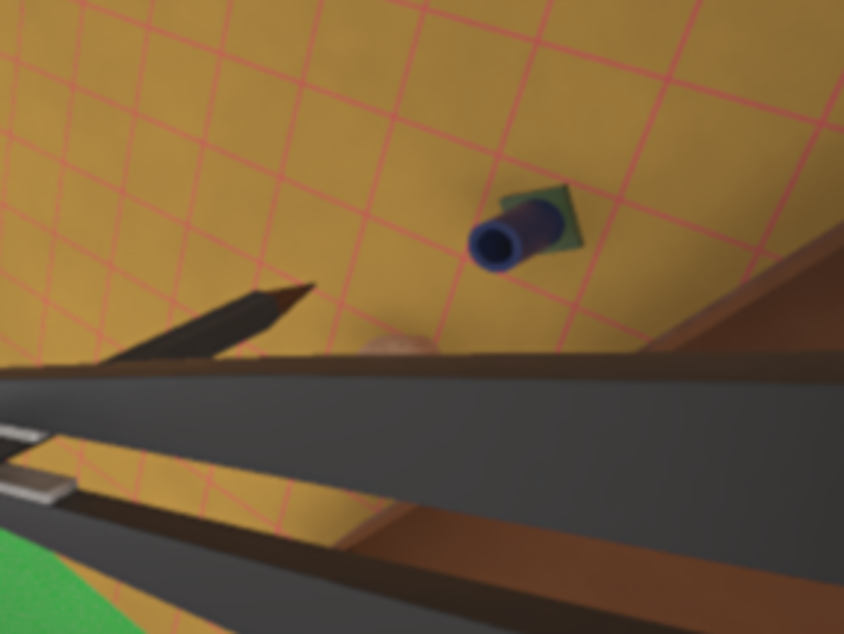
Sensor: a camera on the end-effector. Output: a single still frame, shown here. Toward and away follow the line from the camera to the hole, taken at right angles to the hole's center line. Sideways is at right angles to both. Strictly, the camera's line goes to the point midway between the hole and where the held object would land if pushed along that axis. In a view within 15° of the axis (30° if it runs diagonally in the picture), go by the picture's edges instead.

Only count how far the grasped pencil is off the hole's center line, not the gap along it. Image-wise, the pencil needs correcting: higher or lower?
Lower
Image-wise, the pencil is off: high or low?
High
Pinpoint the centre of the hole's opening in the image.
[494, 247]
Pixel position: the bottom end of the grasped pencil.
[314, 284]
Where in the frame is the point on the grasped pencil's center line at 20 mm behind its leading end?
[254, 313]
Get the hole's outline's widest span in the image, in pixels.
38 px
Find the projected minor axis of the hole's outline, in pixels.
33 px
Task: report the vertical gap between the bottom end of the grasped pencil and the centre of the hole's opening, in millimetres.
69.9 mm
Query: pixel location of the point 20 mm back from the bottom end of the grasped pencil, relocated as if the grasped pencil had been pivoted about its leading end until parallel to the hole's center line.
[254, 313]
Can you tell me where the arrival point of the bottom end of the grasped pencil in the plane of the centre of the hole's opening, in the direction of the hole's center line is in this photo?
[481, 204]
